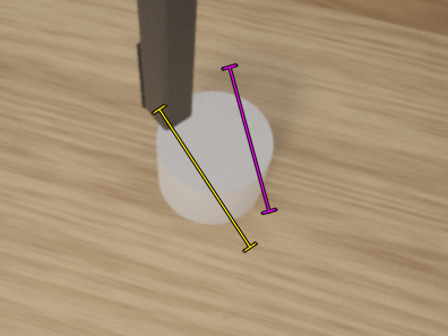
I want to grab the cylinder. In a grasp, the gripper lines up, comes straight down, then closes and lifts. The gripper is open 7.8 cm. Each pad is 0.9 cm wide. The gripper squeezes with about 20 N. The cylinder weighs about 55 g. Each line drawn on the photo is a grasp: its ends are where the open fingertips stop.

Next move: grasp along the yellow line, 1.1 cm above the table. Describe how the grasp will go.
It's held firmly, and lifts cleanly.
